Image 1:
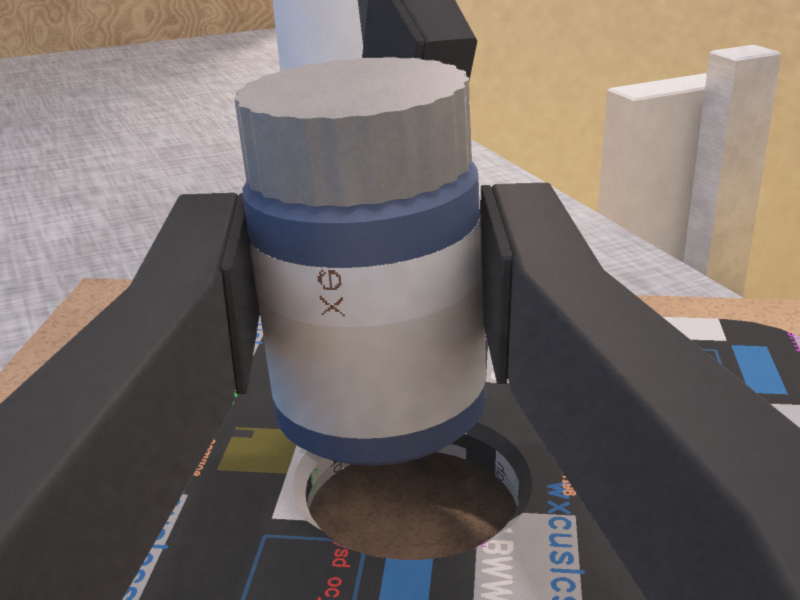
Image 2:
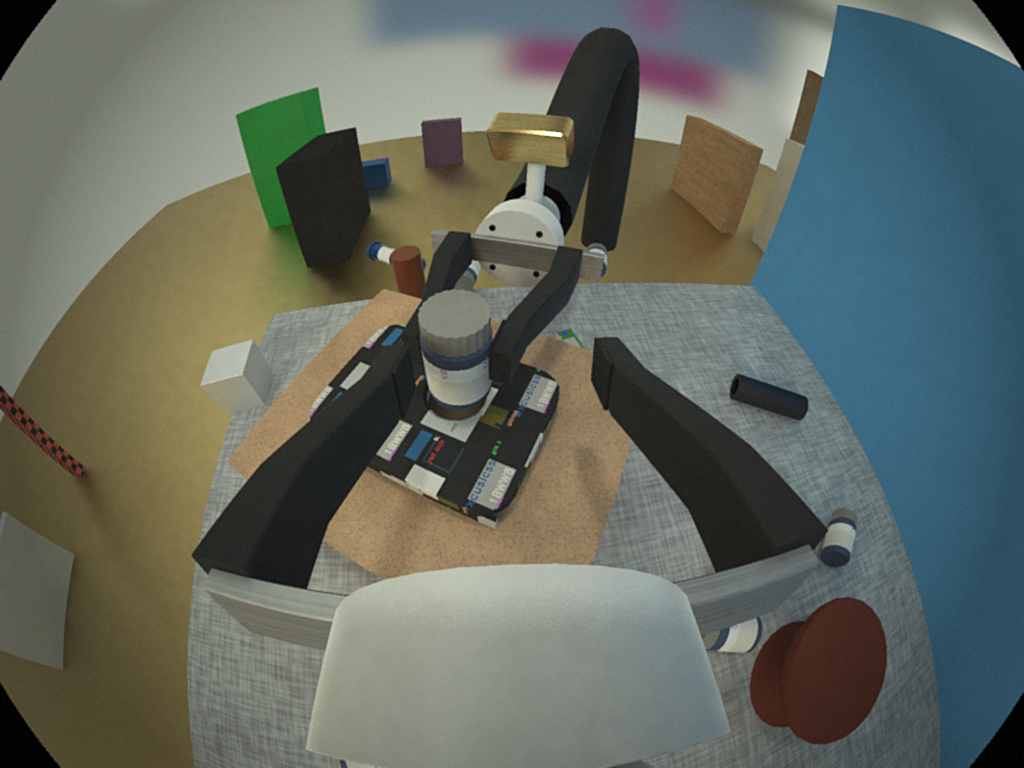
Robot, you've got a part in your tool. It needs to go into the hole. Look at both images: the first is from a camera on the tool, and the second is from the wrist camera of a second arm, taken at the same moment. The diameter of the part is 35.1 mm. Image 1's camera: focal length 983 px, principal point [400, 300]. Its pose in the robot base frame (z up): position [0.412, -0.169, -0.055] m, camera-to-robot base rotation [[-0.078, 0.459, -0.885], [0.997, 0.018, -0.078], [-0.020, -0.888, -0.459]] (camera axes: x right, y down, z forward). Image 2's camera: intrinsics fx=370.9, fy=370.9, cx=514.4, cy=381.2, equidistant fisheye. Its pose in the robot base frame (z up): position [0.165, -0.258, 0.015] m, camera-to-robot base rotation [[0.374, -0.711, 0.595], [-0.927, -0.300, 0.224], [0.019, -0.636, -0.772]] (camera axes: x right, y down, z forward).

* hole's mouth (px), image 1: [412, 477]
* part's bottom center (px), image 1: [381, 409]
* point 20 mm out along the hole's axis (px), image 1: [410, 377]
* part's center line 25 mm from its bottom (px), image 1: [369, 274]
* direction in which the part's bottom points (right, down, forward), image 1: [0.07, 0.89, 0.44]
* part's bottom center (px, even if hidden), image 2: [460, 385]
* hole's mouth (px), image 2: [456, 392]
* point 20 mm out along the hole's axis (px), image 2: [452, 370]
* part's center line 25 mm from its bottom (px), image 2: [457, 356]
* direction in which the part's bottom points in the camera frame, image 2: [-0.06, 0.61, 0.79]
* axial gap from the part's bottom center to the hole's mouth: 11.9 mm
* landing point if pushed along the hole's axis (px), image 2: [462, 398]
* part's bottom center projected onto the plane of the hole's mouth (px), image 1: [383, 467]

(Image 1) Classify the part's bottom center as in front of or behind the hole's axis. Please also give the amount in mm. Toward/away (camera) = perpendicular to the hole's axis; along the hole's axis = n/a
2.9 mm behind

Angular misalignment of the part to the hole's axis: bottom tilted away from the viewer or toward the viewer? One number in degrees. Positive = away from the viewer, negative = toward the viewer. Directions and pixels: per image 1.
-1

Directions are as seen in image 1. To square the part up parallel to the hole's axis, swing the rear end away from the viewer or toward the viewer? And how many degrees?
1 degree toward

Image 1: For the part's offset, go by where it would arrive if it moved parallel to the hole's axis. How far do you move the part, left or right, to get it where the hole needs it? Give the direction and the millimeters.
4.8 mm right

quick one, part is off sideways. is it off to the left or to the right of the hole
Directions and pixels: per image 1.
to the left

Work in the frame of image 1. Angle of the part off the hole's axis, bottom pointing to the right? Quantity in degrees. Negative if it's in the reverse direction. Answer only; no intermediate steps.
3

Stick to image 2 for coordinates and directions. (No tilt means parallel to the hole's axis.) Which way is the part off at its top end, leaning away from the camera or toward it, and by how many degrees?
Toward the camera, 2°

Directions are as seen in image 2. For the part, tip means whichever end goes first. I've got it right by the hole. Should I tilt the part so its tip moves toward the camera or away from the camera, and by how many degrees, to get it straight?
Tip toward the camera, 2°
